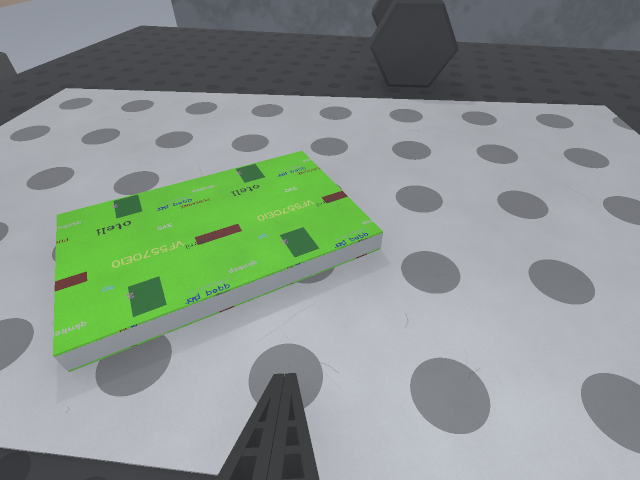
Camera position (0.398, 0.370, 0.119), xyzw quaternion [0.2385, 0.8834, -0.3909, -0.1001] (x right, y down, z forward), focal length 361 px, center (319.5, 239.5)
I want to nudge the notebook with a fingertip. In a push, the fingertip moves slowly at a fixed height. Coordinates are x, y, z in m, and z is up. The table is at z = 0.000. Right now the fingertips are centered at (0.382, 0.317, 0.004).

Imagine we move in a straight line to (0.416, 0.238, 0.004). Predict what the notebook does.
It slides, and turns clockwise by about 25° (seen from above).

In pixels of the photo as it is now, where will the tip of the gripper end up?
(134, 273)

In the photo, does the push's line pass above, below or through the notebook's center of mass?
Below it
